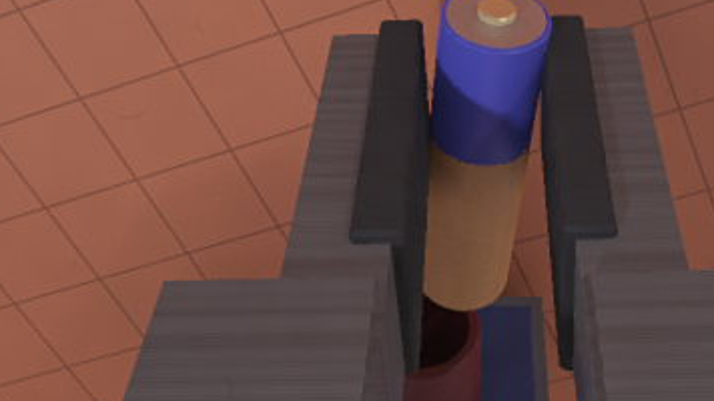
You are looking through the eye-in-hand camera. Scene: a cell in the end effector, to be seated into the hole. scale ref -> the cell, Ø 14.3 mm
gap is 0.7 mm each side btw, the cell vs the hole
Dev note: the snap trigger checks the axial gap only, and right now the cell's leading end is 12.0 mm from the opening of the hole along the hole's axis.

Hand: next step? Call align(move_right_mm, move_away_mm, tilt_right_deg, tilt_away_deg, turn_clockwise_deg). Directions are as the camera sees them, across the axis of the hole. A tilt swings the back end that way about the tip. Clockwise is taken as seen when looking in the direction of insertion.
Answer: align(-6.4, 0.3, -5, 6, 0)

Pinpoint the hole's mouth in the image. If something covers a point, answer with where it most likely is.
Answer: (421, 327)

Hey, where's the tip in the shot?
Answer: (461, 272)

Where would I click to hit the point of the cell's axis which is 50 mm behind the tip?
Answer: (496, 15)

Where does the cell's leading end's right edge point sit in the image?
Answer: (506, 273)

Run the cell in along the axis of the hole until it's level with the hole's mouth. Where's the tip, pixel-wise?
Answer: (461, 327)

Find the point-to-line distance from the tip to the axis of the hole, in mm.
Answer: 6.5 mm
